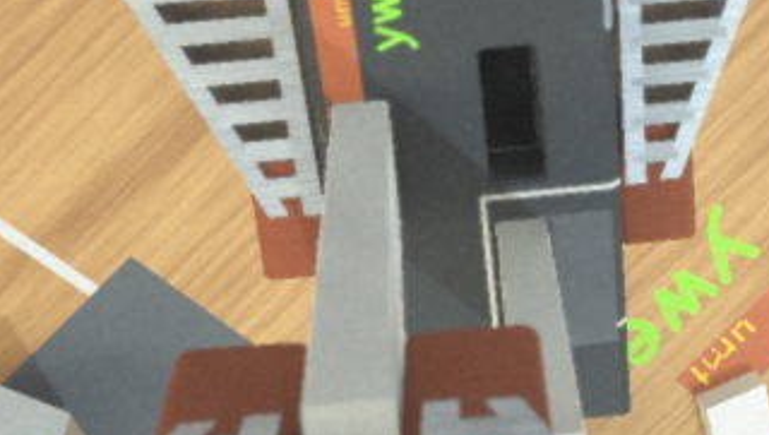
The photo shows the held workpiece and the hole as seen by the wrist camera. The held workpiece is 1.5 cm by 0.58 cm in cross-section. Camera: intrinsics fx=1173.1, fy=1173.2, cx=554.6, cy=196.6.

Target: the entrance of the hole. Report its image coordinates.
[511, 115]
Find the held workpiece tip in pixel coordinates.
[367, 168]
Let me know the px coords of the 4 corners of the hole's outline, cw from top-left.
[476, 50], [534, 45], [545, 177], [489, 183]
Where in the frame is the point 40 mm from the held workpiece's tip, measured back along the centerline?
[362, 369]
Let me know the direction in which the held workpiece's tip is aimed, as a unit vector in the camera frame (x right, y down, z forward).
[-0.14, -0.40, 0.90]
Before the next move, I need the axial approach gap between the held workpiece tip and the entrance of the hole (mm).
3 mm
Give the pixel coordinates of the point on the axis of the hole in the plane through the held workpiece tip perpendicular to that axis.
[513, 125]
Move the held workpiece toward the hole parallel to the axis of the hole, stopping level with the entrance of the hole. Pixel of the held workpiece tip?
[368, 157]
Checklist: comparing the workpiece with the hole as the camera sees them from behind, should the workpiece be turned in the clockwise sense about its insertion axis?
No
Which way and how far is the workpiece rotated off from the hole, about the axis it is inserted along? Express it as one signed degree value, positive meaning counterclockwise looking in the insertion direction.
-2°
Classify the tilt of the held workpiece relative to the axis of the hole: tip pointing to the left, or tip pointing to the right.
left
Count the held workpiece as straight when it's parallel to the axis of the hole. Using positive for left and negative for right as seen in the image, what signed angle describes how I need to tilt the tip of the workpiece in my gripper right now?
-3°
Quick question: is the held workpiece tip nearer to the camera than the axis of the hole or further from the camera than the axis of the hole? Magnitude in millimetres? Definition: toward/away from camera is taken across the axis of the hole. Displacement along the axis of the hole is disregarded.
further, 5 mm
